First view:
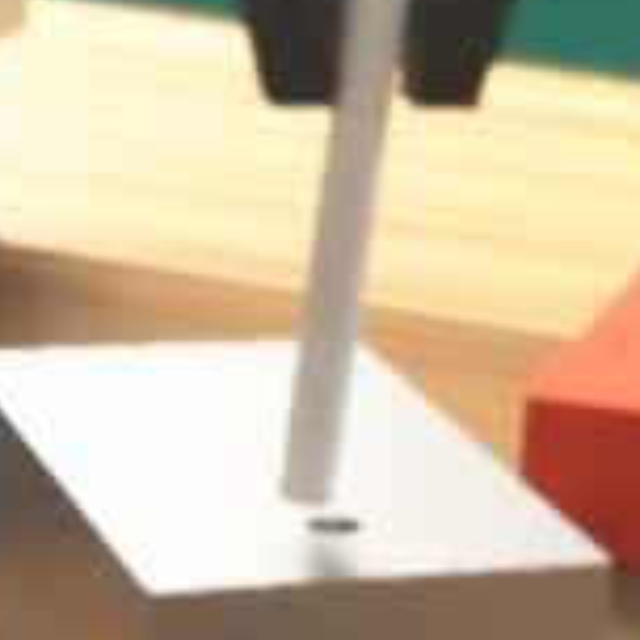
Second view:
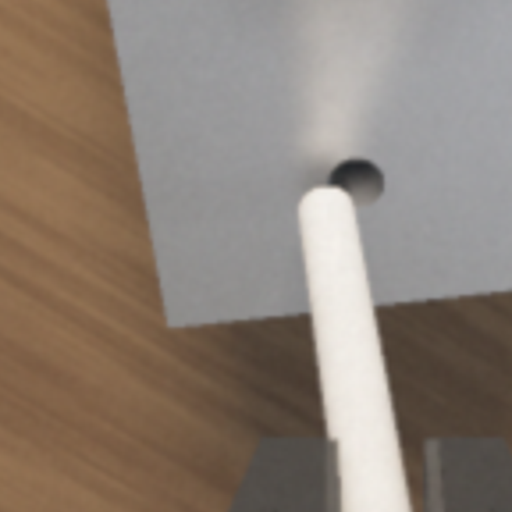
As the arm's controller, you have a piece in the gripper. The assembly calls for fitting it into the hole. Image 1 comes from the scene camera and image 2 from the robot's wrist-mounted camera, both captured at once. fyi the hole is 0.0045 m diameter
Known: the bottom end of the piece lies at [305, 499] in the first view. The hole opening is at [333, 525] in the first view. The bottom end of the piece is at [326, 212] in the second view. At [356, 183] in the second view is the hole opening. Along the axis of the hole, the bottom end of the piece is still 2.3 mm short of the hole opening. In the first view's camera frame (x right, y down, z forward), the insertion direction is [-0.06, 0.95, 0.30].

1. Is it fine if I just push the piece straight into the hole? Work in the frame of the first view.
Not yet. Tilt the piece's back end 5° left and 2° toward the camera, pivoting on its tip. Shift the piece 2 mm right and 1 mm away from the camera. Then push it straight in.
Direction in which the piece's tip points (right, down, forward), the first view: [-0.15, 0.95, 0.26]
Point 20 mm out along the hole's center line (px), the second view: [360, 356]
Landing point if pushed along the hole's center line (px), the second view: [326, 194]
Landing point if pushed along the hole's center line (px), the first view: [304, 529]
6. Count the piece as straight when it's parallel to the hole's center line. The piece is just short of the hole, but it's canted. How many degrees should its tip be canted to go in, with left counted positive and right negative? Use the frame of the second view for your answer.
-6°
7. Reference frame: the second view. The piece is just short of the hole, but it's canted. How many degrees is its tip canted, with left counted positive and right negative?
+6°
